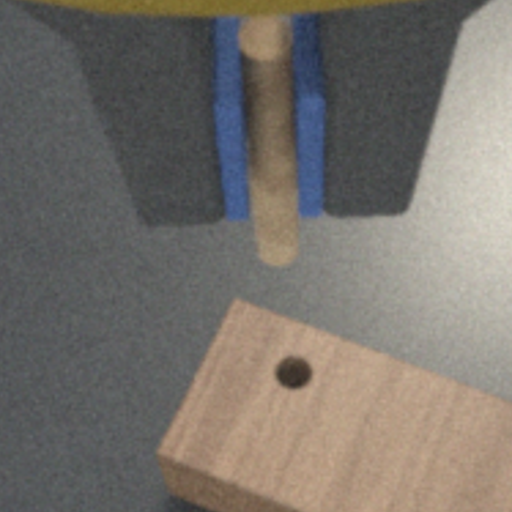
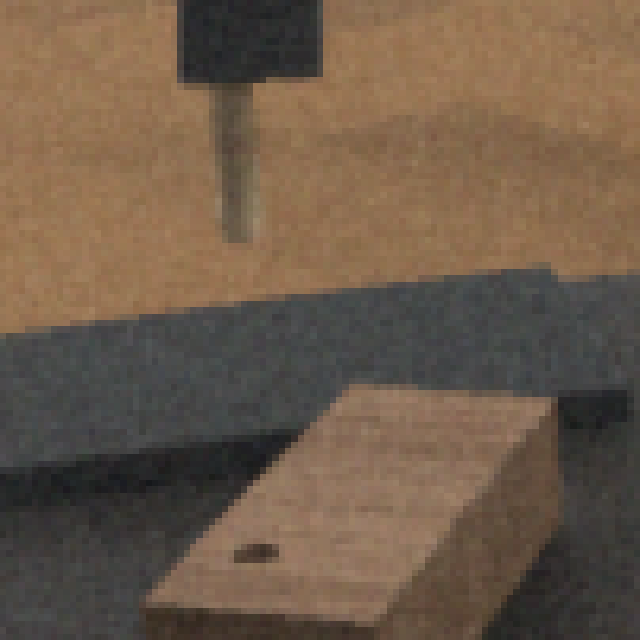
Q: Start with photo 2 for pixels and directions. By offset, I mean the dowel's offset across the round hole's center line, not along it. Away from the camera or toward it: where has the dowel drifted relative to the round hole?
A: Toward it
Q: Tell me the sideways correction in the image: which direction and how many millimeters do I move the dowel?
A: Left, 2 mm
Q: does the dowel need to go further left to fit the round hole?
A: yes
